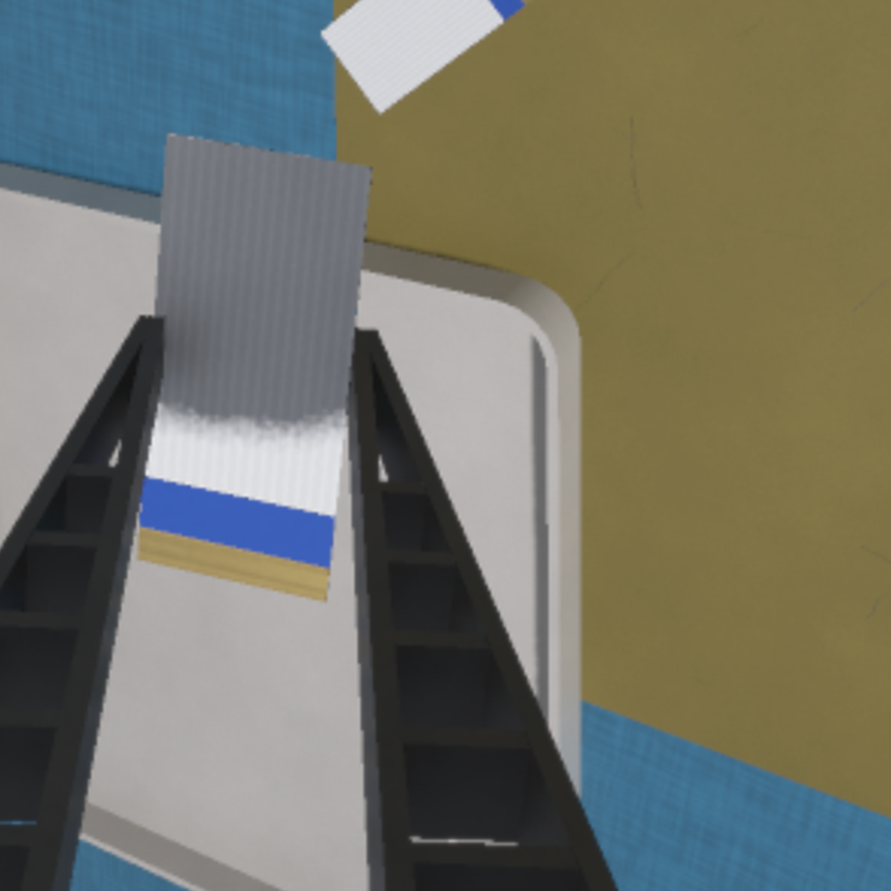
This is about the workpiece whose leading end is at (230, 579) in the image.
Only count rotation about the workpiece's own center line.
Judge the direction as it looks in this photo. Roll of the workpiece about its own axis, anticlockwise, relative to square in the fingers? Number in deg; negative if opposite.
-15
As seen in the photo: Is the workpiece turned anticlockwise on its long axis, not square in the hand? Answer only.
no
